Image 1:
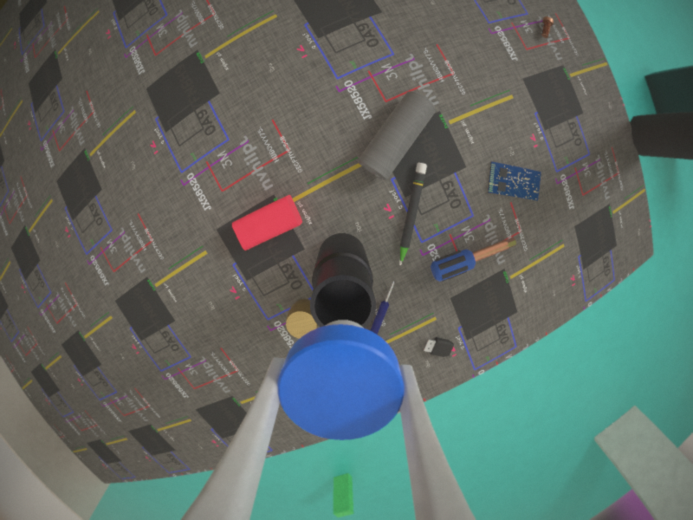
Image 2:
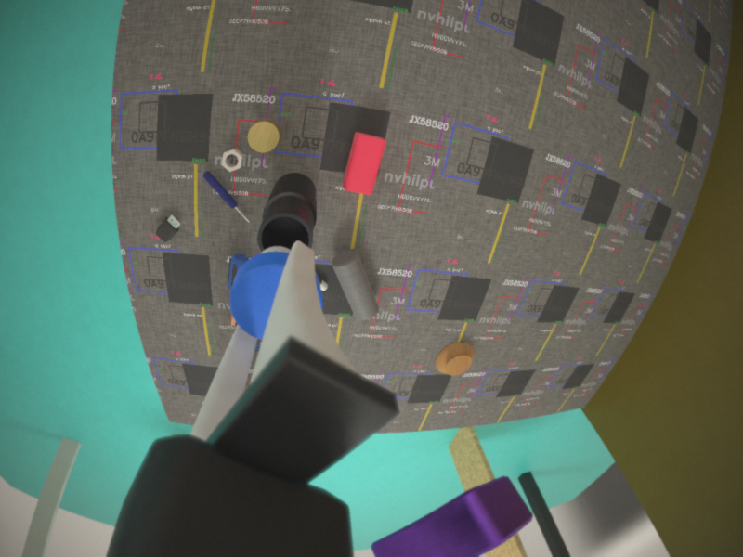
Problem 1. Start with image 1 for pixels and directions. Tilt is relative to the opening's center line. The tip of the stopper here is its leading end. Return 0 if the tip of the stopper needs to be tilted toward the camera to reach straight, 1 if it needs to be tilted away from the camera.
0
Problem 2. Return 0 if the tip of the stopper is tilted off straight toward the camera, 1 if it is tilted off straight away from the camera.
1
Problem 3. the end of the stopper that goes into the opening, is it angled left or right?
right
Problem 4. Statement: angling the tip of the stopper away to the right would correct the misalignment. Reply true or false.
false
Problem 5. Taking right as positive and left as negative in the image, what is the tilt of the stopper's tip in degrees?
2°
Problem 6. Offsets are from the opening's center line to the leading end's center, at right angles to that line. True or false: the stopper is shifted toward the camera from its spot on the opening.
False
